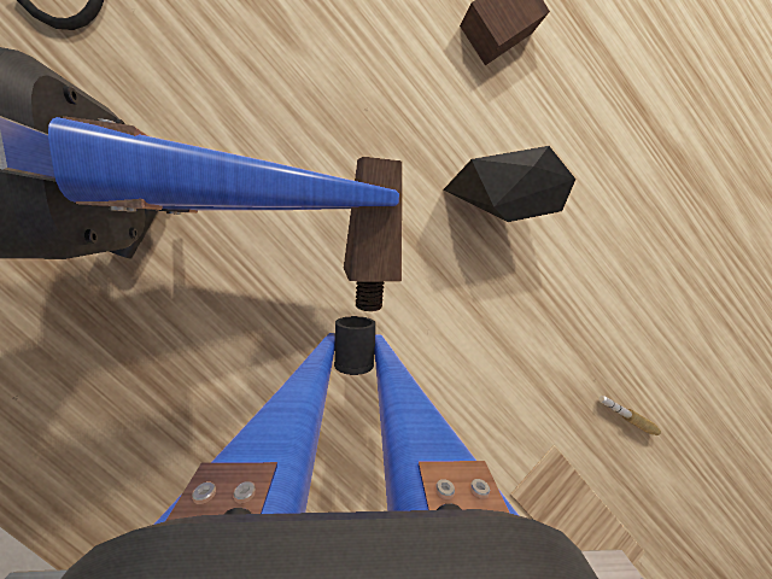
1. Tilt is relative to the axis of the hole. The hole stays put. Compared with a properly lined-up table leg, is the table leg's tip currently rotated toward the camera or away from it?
The tip is rotated 6.3° away from the camera.
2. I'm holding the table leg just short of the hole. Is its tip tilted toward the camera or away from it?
Away from the camera.
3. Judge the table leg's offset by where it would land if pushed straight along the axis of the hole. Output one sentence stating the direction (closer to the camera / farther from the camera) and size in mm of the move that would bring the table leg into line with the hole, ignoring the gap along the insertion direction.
Move it 18.3 mm closer to the camera.
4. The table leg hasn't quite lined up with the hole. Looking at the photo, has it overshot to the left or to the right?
It has overshot to the right.
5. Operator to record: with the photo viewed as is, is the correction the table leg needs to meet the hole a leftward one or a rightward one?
Leftward
